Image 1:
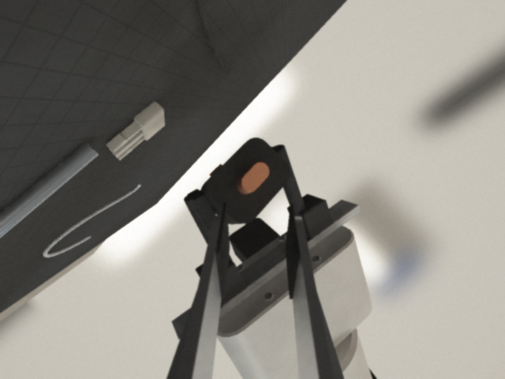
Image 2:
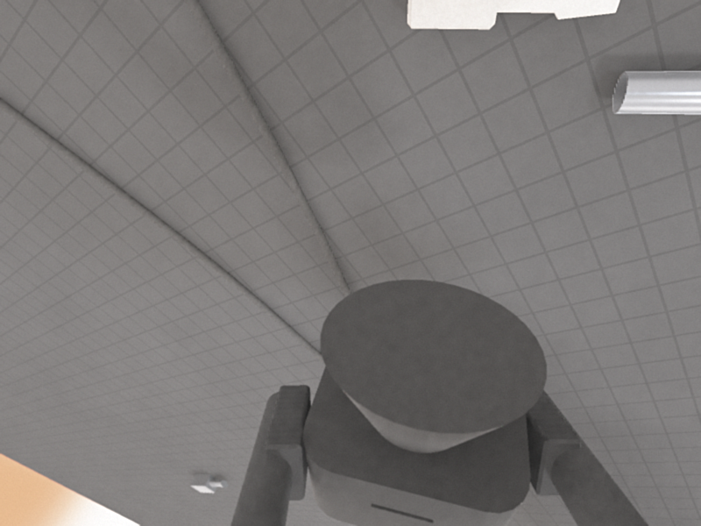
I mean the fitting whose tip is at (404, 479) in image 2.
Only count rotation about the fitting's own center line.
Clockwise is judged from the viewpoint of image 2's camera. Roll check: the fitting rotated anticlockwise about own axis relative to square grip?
no
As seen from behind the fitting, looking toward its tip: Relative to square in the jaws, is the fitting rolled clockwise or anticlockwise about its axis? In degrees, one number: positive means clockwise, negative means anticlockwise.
15
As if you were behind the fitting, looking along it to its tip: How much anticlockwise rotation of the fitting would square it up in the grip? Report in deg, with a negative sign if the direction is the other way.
15
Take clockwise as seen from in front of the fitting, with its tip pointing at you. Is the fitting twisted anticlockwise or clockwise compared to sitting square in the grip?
anticlockwise
